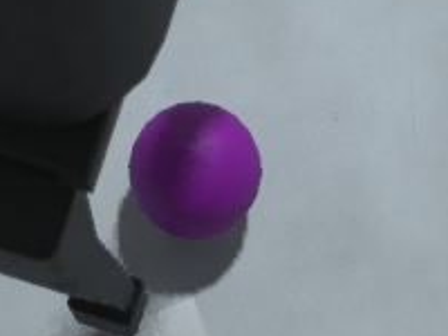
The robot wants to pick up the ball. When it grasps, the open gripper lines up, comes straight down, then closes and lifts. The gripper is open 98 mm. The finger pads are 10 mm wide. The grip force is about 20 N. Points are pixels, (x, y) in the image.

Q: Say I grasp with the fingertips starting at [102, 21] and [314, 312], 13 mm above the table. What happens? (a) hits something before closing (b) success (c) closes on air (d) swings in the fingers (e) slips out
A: b
